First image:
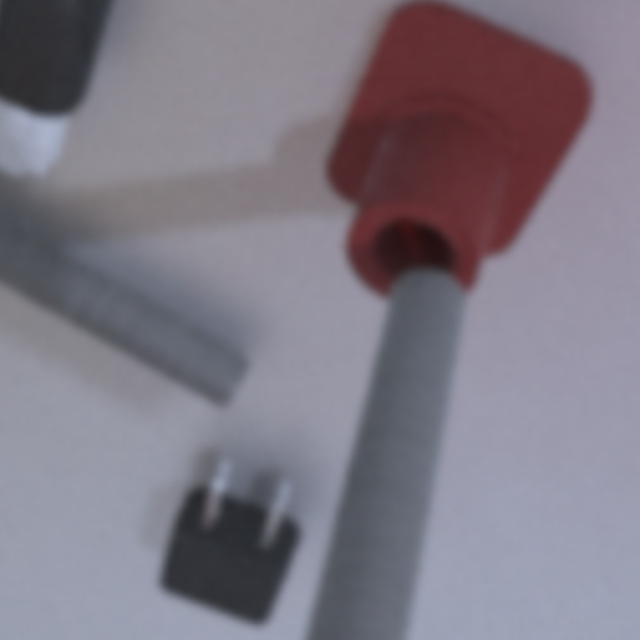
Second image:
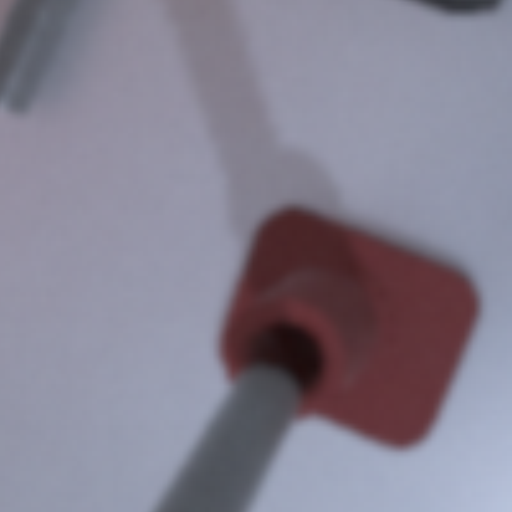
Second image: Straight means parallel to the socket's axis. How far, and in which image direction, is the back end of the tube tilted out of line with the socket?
6° to the right

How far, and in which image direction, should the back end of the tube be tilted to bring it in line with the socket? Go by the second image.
6° to the left

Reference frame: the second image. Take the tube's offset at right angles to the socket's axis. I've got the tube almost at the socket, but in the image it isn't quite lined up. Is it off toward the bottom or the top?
bottom

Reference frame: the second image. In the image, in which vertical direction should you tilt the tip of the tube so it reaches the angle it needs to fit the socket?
Down
